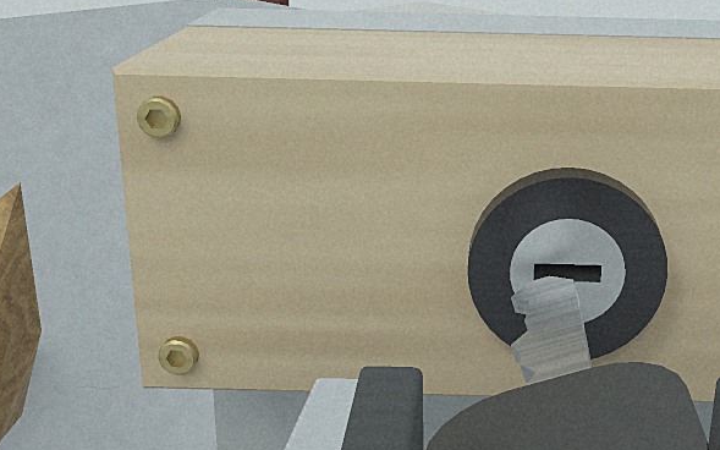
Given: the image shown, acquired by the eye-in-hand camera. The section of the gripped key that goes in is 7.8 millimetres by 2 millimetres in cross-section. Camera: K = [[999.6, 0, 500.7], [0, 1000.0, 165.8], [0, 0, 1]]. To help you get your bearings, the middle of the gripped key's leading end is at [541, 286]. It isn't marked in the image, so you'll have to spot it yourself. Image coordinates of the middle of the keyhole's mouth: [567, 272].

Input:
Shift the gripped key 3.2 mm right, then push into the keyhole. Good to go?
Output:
No. Twist the gripped key 18 degrees clockwise, as seen from its back end. Then make that move, and slide it straight in.
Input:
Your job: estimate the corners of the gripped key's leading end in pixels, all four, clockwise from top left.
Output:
[529, 281], [549, 276], [553, 290], [534, 296]
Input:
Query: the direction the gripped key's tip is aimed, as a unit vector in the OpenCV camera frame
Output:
[0.00, -0.27, 0.96]
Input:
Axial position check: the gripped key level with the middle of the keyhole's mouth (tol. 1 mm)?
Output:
No
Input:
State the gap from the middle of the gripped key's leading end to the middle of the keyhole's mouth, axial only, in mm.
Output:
3.0 mm
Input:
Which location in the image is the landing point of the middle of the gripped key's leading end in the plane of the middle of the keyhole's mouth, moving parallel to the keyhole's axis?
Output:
[541, 275]
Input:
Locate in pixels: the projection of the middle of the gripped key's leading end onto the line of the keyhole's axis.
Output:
[568, 283]
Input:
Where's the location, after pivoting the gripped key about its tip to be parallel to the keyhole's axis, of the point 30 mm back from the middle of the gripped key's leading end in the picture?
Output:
[551, 427]
